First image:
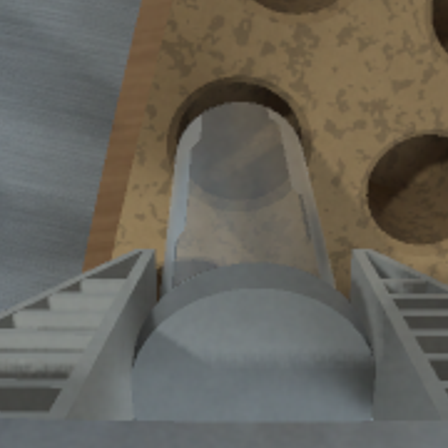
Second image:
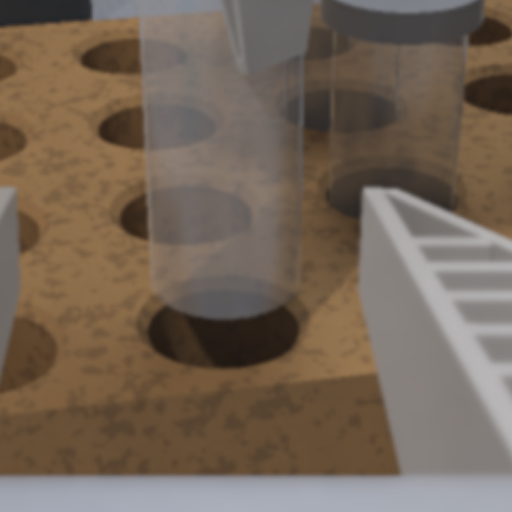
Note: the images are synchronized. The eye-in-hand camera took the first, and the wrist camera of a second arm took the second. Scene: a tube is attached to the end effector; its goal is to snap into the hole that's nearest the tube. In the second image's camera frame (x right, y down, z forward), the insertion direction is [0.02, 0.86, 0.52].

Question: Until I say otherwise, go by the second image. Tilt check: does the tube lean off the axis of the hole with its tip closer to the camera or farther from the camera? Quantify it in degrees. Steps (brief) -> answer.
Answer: Tip at (225, 283)
50 mm back along its center line: (221, 19)
If it were straight, that would be at (222, 19)
The difference has a component of 0.9 px farther from the camera
At about 2.21 px/mm, that's 0.9 / 2.21 = 0.4 mm
Its back end leans asin(0.4 / 50) = 0° that way
So: 0°
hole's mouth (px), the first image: (239, 146)
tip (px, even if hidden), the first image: (239, 161)
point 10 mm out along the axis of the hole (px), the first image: (240, 162)
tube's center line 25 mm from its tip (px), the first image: (242, 210)
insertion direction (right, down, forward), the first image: [-0.04, -0.52, 0.85]
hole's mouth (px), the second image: (223, 320)
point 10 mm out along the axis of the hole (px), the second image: (222, 272)
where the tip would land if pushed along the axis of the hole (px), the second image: (226, 319)
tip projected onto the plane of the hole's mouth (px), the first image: (238, 148)
